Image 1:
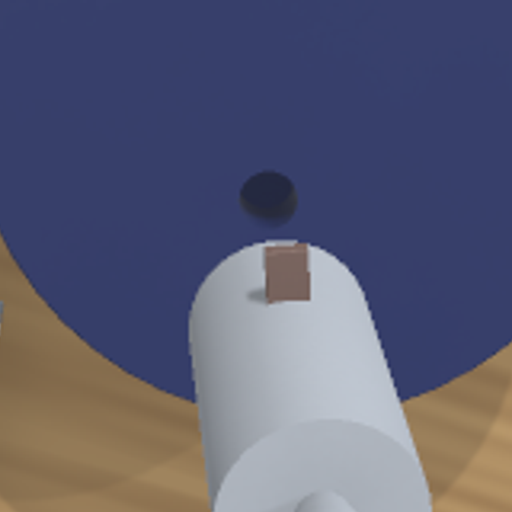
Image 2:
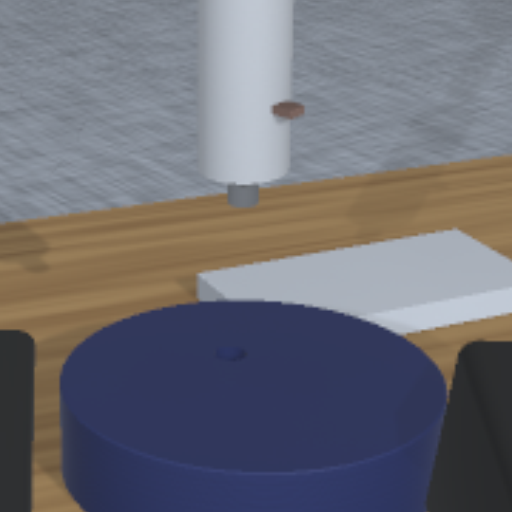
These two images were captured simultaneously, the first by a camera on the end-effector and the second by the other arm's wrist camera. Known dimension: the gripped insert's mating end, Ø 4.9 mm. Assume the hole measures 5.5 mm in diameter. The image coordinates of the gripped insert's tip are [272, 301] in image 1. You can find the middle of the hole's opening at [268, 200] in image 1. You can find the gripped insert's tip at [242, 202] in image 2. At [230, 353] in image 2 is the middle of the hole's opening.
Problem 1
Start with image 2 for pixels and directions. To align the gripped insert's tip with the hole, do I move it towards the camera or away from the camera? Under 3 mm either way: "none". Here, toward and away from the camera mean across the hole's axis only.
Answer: none
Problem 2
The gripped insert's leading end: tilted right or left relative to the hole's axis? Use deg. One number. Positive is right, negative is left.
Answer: 1
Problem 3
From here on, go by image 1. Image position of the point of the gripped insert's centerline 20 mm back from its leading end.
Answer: [296, 406]
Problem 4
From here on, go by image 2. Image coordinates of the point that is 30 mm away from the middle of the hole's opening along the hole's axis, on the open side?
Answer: [235, 180]
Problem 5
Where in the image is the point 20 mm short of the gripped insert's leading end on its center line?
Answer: [244, 78]
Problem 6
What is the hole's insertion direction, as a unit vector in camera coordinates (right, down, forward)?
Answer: [0.00, 0.90, 0.44]
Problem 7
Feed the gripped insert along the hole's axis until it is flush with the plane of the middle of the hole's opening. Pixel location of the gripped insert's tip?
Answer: [237, 353]
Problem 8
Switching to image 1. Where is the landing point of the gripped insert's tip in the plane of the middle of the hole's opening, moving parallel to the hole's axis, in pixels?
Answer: [259, 190]
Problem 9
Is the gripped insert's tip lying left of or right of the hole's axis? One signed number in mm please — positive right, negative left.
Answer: -0.7
